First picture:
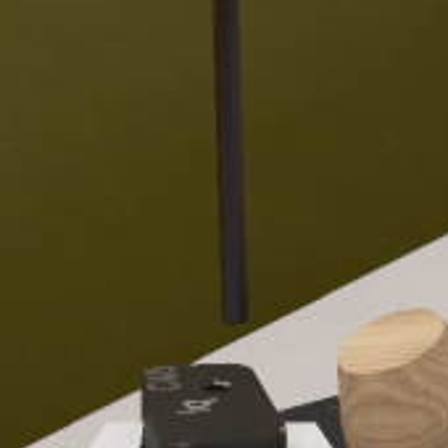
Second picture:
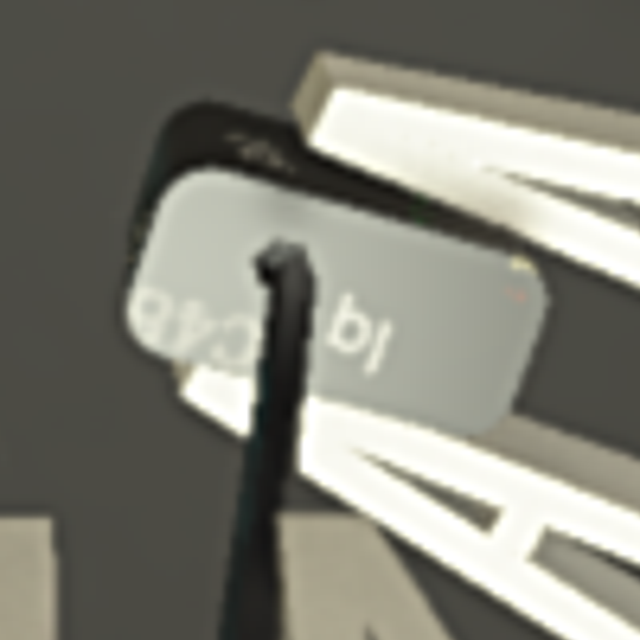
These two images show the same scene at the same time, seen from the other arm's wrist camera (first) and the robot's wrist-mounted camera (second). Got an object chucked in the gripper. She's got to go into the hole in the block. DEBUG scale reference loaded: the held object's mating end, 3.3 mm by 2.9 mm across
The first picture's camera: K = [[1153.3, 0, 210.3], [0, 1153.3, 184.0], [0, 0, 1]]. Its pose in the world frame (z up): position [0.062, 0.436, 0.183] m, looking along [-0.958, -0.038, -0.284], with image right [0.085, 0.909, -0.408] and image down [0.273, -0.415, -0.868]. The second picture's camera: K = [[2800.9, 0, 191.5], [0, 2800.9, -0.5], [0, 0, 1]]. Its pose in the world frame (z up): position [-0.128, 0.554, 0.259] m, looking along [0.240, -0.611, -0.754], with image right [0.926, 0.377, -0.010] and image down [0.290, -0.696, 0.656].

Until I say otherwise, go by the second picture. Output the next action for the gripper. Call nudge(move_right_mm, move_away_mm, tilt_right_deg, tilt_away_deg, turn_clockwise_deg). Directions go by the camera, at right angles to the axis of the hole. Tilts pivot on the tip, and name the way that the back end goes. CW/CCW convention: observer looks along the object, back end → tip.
nudge(-0.7, 2.4, 5, 2, 7)
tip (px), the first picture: [235, 322]
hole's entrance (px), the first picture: [216, 386]
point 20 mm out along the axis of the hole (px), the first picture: [213, 227]
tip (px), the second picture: [294, 276]
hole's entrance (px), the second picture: [282, 267]
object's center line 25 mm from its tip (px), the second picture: [276, 420]
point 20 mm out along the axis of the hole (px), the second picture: [296, 381]
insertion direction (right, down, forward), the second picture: [-0.01, -0.27, 0.96]
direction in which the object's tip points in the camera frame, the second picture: [0.08, -0.25, 0.97]
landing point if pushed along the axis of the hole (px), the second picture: [288, 234]
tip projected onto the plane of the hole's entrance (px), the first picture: [236, 384]
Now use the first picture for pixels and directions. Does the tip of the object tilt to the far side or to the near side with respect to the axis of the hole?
near side
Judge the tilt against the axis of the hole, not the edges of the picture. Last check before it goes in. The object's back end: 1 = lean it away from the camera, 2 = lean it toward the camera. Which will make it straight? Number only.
2
